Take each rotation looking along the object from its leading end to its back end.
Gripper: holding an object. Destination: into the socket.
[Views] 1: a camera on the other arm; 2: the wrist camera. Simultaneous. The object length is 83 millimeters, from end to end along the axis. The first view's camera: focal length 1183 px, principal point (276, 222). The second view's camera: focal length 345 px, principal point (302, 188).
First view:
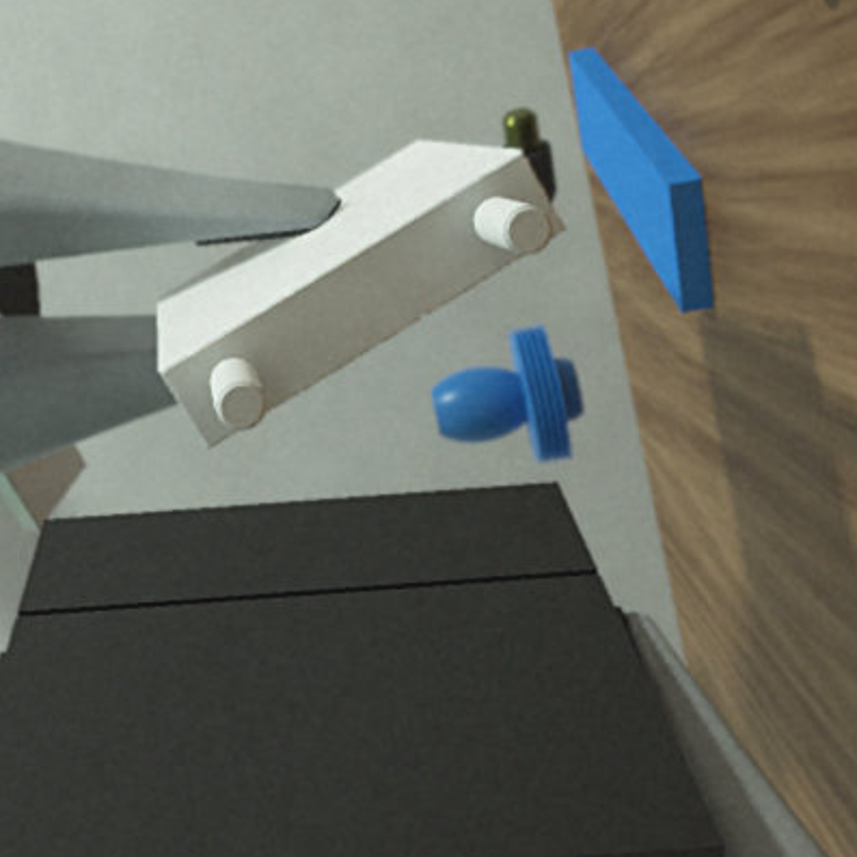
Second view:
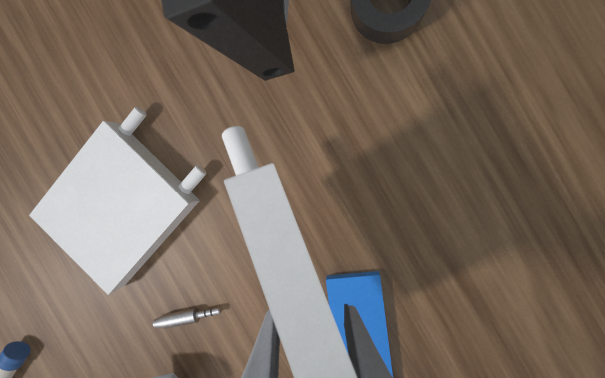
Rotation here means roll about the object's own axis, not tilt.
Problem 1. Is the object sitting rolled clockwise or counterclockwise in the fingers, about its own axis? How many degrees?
6.3° counterclockwise
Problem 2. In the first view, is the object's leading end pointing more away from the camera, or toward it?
Toward
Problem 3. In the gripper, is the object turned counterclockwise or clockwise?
Counterclockwise
